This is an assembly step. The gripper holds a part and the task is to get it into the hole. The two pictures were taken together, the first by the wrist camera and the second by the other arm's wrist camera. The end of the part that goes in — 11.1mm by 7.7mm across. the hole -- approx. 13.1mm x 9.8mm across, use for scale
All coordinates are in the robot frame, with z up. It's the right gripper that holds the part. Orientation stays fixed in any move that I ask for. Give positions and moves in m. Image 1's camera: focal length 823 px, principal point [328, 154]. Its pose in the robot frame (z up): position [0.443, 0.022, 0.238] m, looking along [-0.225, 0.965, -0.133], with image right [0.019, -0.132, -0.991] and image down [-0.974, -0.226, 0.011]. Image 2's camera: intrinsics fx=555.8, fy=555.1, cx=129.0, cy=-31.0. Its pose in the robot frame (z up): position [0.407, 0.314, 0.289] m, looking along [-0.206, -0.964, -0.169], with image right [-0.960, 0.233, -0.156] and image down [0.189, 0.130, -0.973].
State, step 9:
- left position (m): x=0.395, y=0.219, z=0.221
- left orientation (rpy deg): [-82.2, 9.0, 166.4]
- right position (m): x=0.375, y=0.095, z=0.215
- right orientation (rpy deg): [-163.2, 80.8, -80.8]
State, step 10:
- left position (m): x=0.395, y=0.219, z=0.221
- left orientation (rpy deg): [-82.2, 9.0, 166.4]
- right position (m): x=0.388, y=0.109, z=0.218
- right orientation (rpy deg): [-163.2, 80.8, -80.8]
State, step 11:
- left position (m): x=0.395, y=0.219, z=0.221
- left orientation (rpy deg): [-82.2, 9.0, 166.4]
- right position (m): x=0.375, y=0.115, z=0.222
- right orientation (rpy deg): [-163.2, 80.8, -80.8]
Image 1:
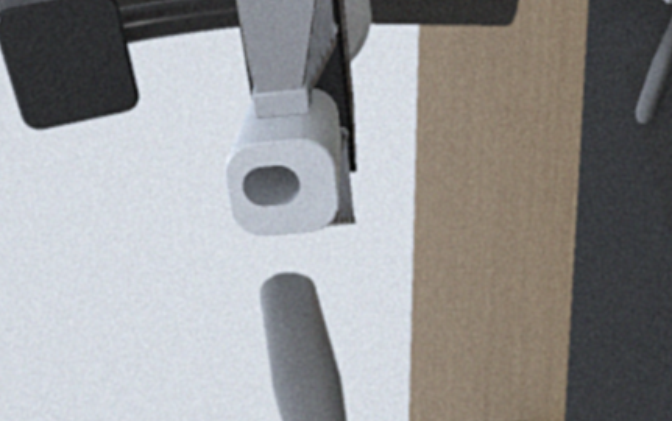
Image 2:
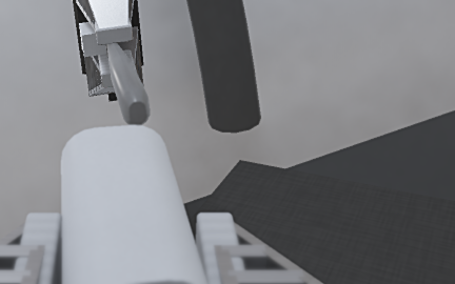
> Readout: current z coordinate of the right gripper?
0.222 m
